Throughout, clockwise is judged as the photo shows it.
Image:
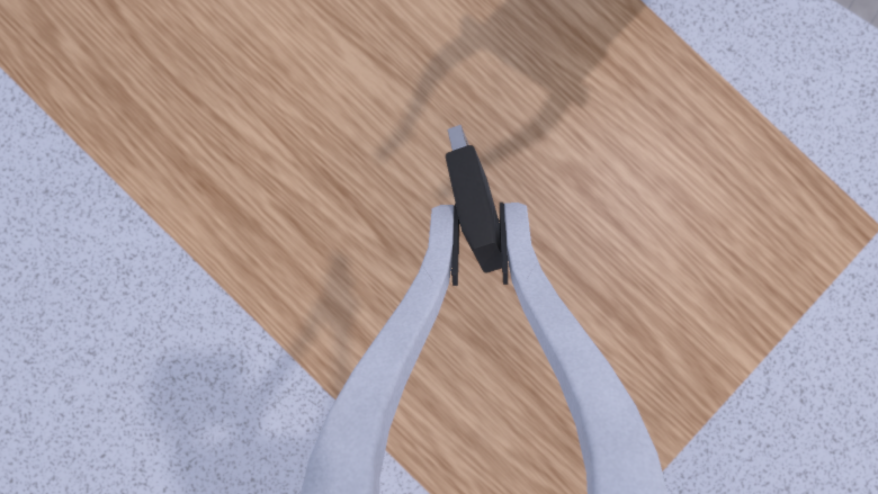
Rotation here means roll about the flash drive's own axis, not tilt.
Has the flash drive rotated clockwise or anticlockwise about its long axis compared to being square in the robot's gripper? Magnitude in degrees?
14.1° anticlockwise
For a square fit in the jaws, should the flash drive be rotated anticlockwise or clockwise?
Clockwise
